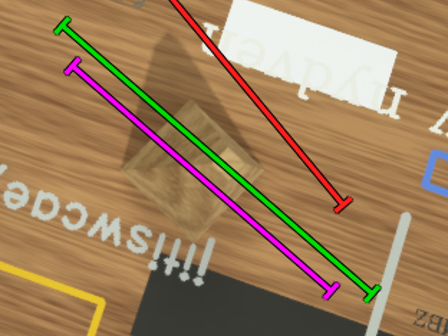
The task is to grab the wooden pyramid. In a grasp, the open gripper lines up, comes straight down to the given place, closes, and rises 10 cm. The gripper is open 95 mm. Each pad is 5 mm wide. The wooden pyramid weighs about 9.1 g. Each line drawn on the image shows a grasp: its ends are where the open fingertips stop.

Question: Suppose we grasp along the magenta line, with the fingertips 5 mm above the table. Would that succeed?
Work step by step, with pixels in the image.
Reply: Open fingertips: (72, 65) and (331, 290)
Way in: clear.
The fingers overlap it by 39 mm from their tips.
Width at the pads: 26 mm
Once gripped, the pads press on it about 15° from head-on.
Weight: about 9.1 g
Center of mass: (201, 168), 1 mm horizontally from the middle of where it's gripped
The pads can hold that.
Answer: Yes
